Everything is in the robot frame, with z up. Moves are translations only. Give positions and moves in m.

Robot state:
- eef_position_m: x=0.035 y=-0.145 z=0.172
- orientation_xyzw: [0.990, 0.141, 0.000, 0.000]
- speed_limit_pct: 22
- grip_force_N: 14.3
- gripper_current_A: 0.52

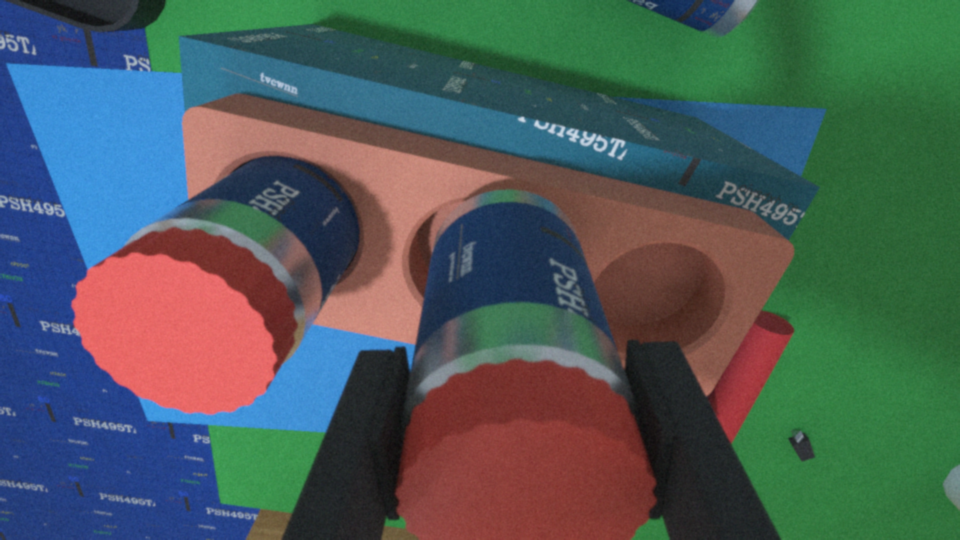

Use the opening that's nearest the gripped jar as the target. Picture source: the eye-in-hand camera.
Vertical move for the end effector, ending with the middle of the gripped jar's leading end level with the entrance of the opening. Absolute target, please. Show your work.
Now at x=0.035 y=-0.145 z=0.172
Move by x=0.000 y=0.000 z=-0.007
x: 0.035 + 0.000 = 0.035
y: -0.145 + 0.000 = -0.145
z: 0.172 - 0.007 = 0.165
So: x=0.035 y=-0.145 z=0.165
